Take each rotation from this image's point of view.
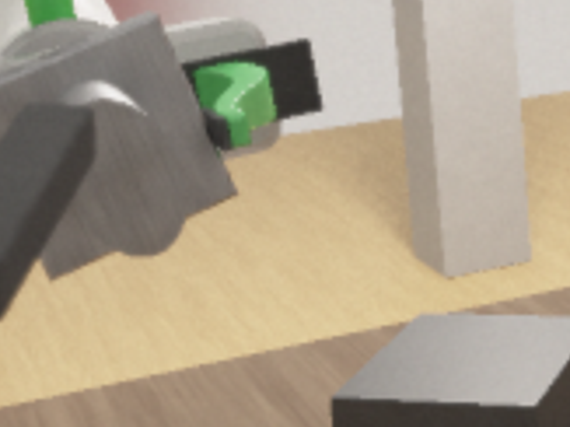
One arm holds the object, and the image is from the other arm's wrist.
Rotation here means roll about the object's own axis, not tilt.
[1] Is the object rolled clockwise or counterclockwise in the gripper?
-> Counterclockwise
